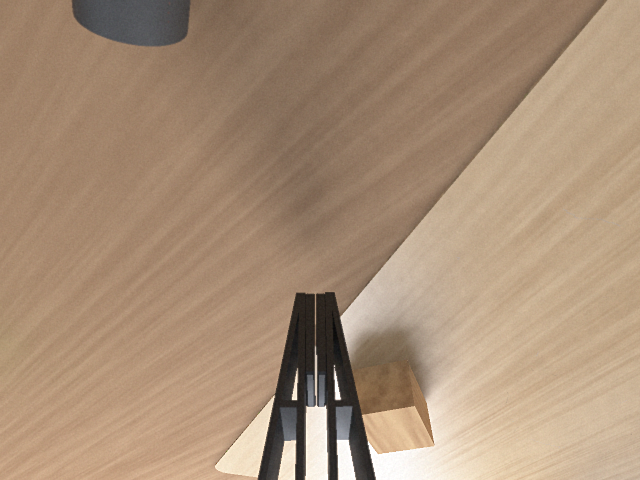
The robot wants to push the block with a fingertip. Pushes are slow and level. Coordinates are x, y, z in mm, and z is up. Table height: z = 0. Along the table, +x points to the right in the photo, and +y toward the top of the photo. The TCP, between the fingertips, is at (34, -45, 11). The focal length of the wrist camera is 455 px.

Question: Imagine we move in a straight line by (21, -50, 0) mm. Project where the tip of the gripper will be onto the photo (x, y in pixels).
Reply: (379, 400)

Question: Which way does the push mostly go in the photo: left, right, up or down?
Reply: down

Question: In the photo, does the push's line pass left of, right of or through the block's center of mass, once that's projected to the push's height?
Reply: Through it

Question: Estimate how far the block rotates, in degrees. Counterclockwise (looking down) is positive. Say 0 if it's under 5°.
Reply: 0

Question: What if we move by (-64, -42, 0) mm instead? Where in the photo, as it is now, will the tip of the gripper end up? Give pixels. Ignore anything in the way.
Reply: (118, 391)
